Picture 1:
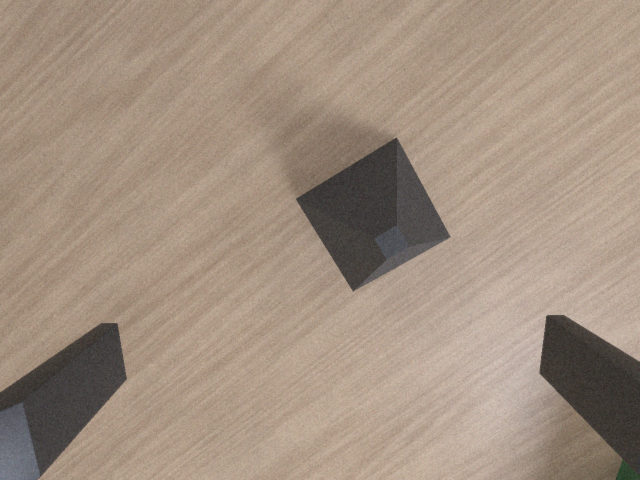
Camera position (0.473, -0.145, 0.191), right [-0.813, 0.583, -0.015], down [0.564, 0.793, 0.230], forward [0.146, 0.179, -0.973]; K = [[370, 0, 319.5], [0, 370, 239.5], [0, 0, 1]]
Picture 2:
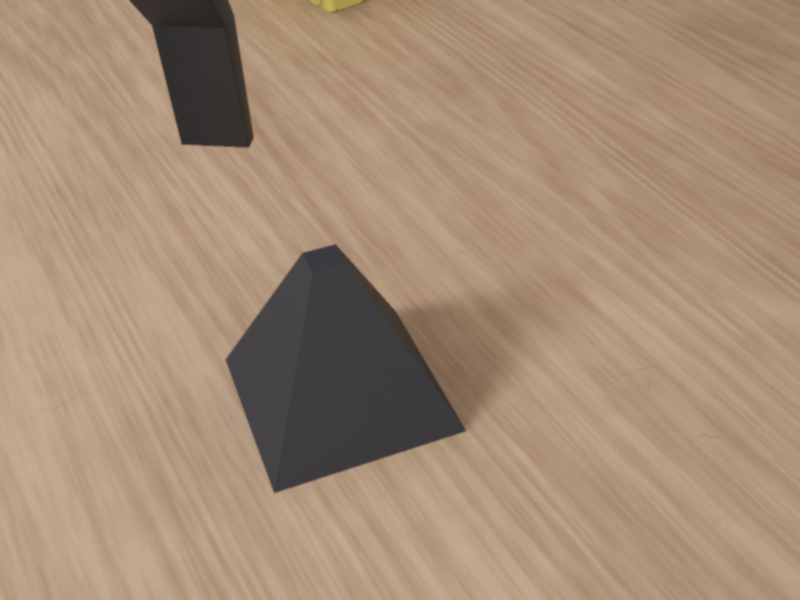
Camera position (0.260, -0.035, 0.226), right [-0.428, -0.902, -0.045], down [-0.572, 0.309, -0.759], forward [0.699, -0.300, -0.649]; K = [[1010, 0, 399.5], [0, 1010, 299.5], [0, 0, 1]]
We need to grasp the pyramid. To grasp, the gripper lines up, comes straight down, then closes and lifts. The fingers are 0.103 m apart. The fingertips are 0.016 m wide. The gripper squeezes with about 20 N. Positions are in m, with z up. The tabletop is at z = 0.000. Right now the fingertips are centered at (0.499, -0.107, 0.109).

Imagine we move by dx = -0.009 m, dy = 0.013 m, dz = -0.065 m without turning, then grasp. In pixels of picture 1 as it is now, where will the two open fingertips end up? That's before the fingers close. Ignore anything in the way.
(241, 282) and (487, 277)

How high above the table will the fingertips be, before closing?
0.044 m

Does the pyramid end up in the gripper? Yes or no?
No

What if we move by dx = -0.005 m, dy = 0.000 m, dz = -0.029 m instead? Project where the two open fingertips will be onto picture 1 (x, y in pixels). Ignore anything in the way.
(180, 297) and (504, 291)

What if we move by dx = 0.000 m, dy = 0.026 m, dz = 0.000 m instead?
(189, 425) and (590, 420)
